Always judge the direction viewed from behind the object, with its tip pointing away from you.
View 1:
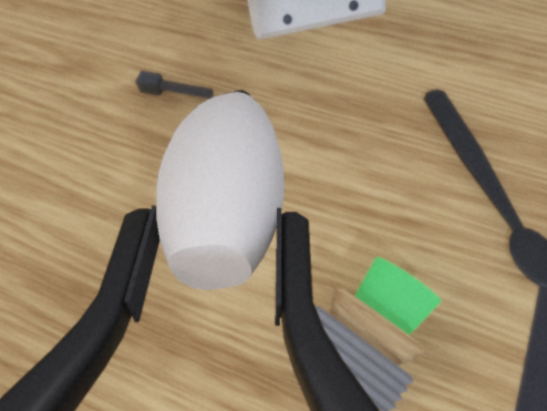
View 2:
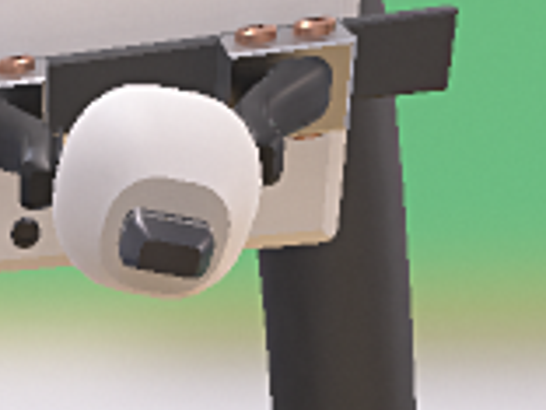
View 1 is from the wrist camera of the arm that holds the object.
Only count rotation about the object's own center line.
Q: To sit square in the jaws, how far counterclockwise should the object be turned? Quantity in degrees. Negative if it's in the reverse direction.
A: -16.1
